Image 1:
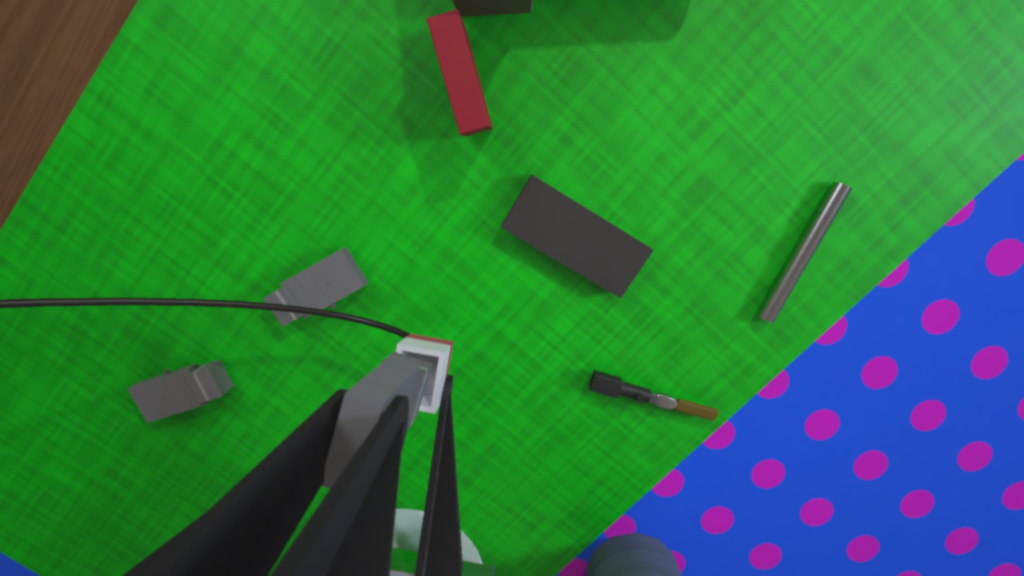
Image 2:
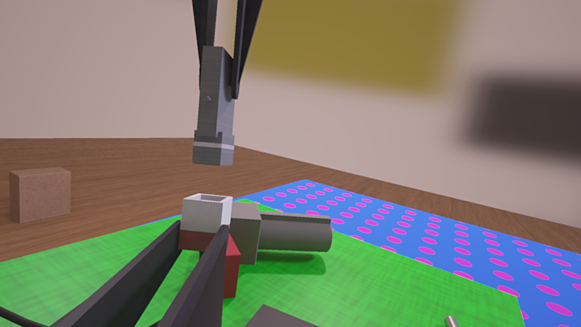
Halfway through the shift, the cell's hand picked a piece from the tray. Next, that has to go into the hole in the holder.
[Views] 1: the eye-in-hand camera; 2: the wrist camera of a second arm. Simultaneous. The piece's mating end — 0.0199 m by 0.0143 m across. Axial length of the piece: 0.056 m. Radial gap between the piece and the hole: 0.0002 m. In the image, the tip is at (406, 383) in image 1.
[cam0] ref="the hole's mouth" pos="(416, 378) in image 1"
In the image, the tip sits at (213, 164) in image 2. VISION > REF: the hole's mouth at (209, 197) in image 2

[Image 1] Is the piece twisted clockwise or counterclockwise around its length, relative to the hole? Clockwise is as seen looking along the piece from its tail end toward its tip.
Clockwise
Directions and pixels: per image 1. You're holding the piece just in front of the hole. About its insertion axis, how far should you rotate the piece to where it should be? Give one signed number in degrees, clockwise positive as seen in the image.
-7°
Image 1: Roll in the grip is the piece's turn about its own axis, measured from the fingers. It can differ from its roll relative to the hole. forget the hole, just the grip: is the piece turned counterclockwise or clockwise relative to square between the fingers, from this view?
clockwise
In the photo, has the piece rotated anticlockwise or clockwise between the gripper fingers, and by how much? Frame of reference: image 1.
It has rotated 11° clockwise between the fingers.
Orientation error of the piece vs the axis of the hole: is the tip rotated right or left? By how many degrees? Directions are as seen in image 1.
1° right
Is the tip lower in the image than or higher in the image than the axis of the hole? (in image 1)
Higher
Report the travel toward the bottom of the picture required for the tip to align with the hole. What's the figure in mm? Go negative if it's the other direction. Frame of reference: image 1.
2.9
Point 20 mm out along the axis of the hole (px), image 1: (404, 393)
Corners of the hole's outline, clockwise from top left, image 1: (401, 350), (439, 356), (430, 407), (393, 400)
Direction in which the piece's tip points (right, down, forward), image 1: [0.05, -0.10, 0.99]
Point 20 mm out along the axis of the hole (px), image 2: (213, 158)
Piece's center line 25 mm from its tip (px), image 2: (217, 116)
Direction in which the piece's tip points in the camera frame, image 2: [-0.08, 1.00, 0.02]
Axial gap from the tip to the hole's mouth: 16.9 mm
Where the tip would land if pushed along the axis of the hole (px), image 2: (210, 197)
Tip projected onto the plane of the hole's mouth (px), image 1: (416, 371)
